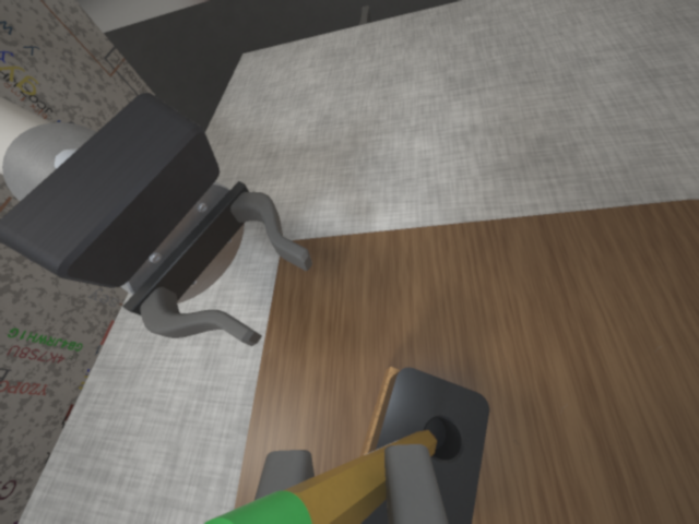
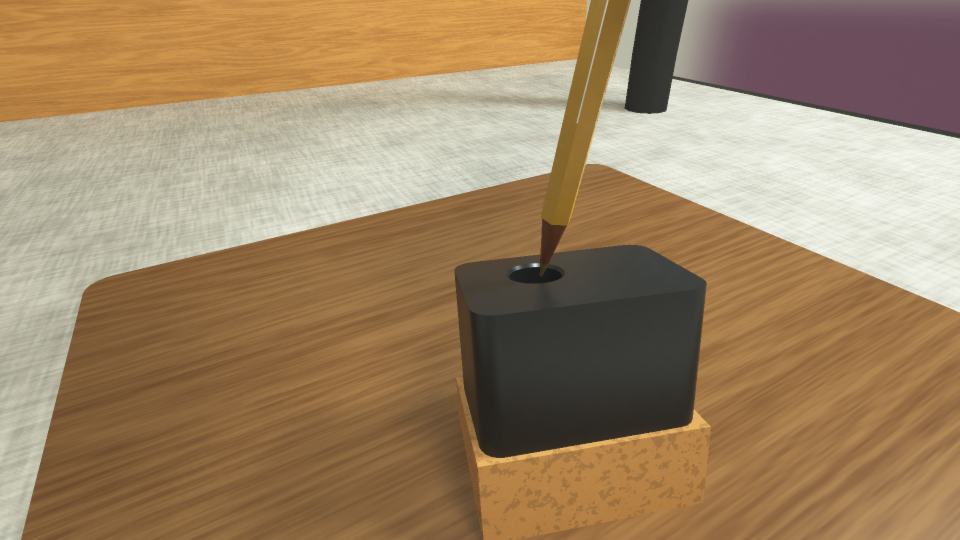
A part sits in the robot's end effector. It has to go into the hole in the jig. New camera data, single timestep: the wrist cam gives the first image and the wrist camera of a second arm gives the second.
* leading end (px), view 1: [434, 436]
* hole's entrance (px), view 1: [443, 438]
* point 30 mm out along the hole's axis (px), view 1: [467, 451]
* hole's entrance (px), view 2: [535, 272]
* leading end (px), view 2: [541, 275]
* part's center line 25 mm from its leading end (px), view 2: [561, 195]
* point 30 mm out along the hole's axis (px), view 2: [532, 164]
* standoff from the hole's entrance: 0.5 mm
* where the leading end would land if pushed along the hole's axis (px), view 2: [541, 277]
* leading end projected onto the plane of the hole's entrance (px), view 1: [433, 436]
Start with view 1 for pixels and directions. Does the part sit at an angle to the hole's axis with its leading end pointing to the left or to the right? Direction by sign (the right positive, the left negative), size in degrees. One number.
21.3
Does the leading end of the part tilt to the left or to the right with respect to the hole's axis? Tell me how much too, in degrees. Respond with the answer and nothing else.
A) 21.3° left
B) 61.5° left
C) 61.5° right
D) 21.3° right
D
